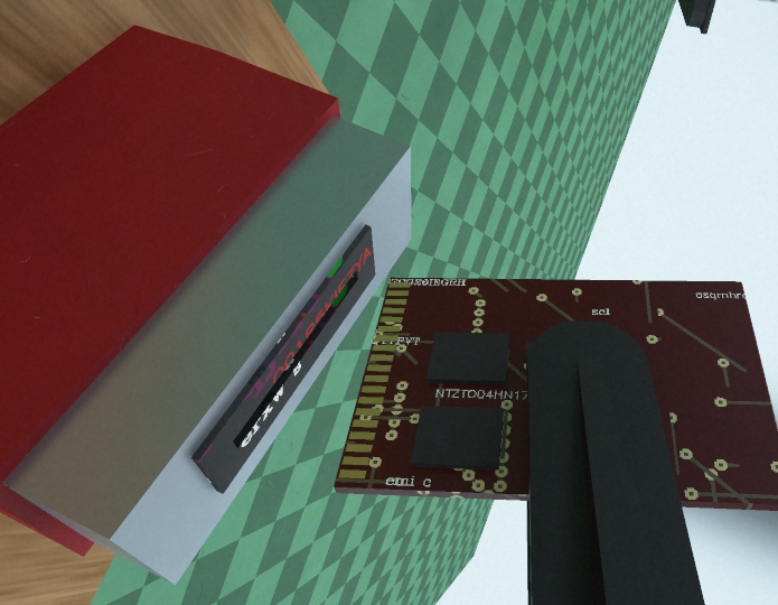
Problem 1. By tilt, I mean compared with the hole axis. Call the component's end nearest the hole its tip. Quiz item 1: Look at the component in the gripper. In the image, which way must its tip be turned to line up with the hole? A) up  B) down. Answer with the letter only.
A
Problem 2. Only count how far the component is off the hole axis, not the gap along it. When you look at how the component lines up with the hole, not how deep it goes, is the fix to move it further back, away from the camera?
Yes
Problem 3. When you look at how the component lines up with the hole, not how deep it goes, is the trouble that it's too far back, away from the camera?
No
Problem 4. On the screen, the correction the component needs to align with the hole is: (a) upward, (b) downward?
(b) downward
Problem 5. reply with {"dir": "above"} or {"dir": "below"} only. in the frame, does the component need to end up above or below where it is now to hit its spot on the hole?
{"dir": "below"}
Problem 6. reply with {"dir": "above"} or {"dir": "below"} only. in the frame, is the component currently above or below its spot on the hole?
{"dir": "above"}
